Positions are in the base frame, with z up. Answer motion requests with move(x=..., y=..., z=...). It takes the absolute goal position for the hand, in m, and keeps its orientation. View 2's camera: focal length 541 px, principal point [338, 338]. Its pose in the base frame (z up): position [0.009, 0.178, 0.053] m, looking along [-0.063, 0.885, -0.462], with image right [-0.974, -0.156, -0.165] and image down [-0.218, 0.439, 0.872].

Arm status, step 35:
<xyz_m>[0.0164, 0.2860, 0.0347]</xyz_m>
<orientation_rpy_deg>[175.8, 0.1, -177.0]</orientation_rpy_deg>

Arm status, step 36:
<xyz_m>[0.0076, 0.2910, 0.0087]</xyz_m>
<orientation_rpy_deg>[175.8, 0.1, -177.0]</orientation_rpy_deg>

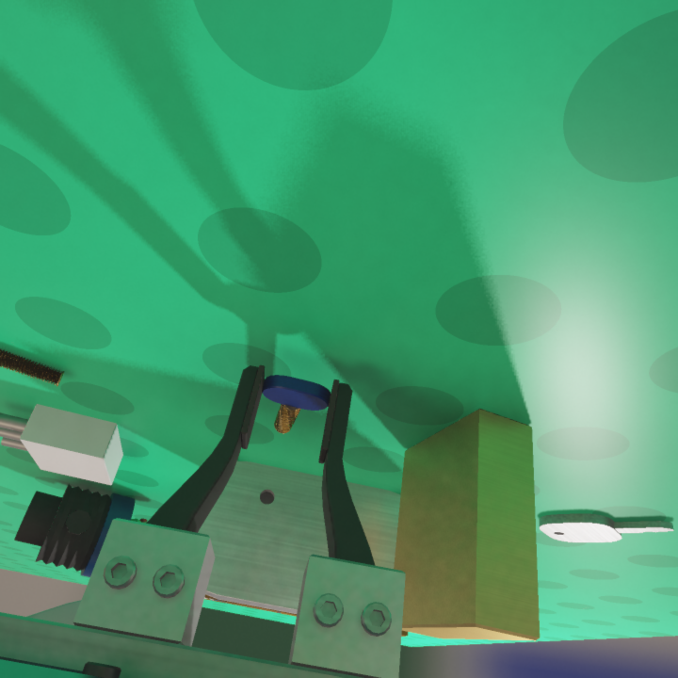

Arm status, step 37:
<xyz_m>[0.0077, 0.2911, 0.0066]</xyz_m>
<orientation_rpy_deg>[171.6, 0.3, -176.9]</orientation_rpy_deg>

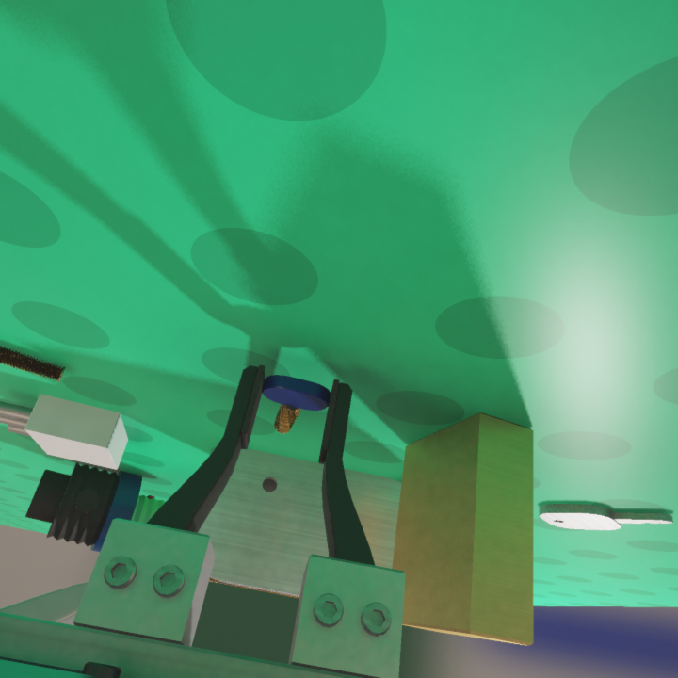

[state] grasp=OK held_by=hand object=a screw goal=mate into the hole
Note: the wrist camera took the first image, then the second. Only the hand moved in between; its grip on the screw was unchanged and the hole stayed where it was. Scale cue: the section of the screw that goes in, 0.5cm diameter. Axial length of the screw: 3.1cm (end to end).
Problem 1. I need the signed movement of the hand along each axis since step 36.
[0.0001, 0.0001, -0.0021]

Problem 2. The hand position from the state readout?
[0.0077, 0.2911, 0.0066]

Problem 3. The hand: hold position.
move(x=0.0077, y=0.2911, z=0.0066)
